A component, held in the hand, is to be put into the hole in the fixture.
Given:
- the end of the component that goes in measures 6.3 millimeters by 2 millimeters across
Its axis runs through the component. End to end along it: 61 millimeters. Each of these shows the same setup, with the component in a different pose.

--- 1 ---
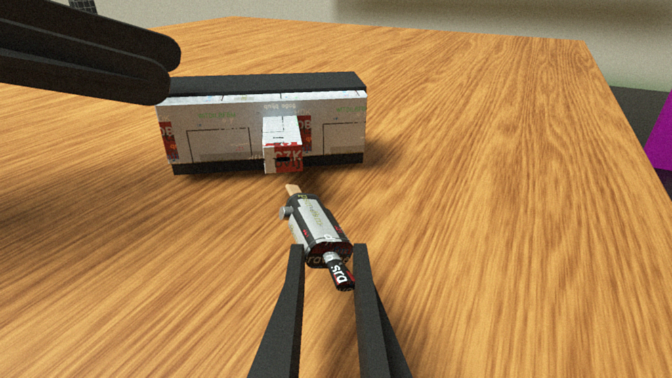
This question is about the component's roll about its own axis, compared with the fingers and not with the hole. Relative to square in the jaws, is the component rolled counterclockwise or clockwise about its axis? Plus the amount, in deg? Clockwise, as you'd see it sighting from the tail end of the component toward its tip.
21.5° clockwise
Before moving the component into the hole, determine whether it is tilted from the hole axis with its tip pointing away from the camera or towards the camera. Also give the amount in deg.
4.0° towards
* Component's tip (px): (291, 186)
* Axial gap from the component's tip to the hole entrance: 27.8 mm

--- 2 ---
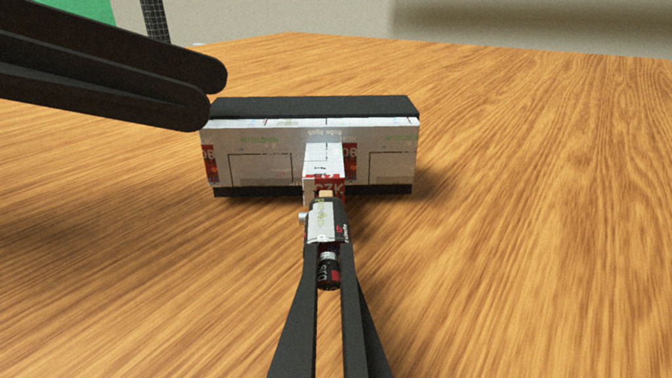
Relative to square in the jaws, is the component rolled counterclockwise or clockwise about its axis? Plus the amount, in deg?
0.0°
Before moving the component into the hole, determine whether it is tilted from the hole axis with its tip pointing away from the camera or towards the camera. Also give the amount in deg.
0.6° away
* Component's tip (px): (326, 192)
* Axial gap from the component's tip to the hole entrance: 2.7 mm

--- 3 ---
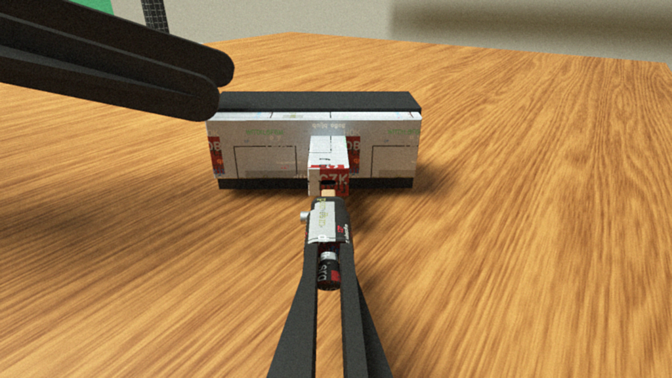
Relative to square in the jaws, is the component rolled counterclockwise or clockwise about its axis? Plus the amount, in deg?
0.0°
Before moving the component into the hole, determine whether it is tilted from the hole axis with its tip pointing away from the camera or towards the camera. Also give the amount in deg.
0.0°
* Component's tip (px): (328, 191)
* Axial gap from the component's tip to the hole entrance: 8.8 mm
